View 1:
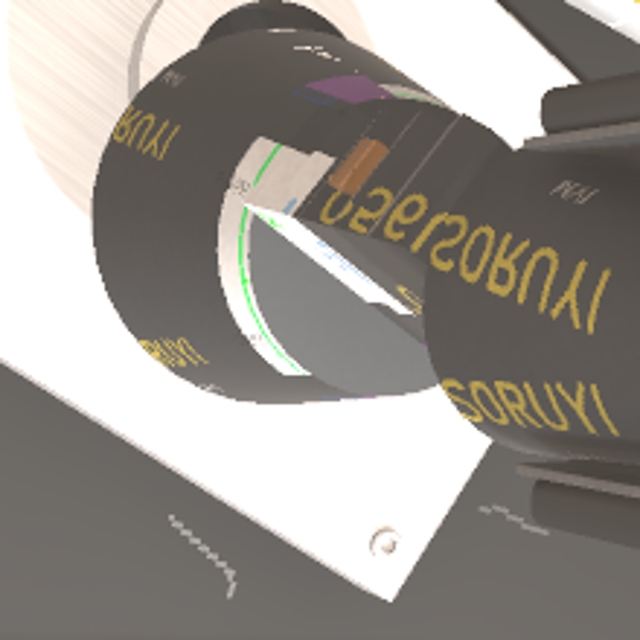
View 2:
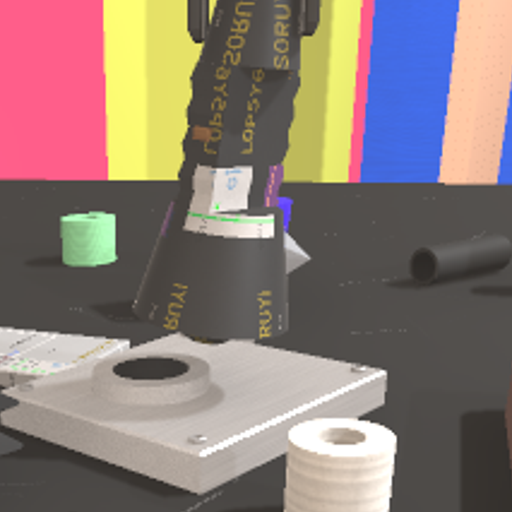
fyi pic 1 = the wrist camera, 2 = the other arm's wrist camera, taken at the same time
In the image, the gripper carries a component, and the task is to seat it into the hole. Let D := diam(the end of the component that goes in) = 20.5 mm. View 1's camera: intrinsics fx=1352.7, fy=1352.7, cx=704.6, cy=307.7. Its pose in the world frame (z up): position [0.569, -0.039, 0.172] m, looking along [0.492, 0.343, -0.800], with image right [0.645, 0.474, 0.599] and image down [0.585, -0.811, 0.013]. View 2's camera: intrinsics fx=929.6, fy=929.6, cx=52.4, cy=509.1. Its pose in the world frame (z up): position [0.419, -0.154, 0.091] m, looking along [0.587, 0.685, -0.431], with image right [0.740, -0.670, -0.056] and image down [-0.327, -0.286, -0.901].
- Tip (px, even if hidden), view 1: (274, 214)
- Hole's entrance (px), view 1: (282, 90)
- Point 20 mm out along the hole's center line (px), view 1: (348, 68)
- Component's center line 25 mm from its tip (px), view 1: (362, 239)
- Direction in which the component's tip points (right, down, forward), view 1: [-0.59, -0.15, 0.80]
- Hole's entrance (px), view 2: (150, 368)
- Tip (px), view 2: (206, 338)
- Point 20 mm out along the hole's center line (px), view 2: (149, 295)
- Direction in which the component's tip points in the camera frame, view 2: [-0.07, 0.88, 0.46]
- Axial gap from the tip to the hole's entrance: 9.5 mm
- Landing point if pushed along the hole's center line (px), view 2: (206, 373)
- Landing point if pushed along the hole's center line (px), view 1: (246, 218)

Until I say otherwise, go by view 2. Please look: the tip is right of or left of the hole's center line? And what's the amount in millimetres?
14.8 mm right

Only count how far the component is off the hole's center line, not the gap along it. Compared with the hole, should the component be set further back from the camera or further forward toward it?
Further back

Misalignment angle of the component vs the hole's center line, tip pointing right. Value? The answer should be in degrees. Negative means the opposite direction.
-8

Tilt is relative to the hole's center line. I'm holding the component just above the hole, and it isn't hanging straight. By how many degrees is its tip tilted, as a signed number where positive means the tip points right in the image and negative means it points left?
-8°

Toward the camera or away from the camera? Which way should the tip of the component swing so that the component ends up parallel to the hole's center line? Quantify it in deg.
1° toward
